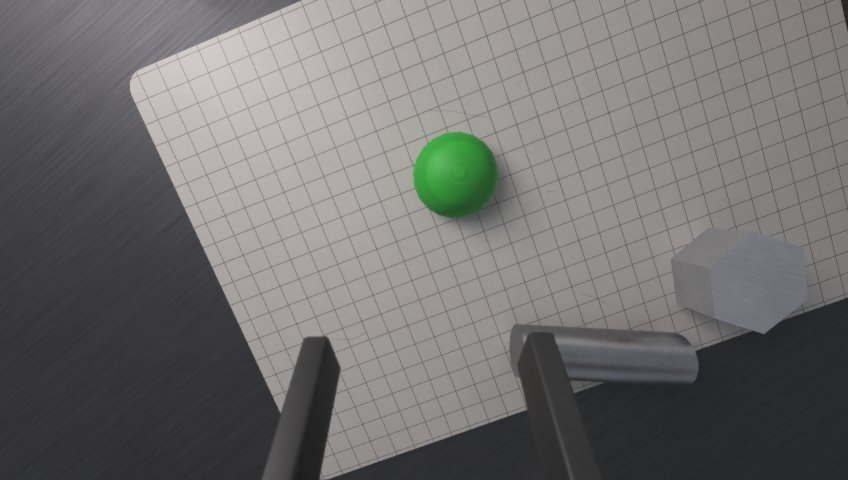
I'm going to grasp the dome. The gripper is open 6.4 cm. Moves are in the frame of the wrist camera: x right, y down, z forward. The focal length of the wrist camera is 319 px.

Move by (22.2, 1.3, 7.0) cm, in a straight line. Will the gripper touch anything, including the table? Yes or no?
No

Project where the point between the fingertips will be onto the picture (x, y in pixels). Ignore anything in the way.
(819, 329)

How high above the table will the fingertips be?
5.2 cm
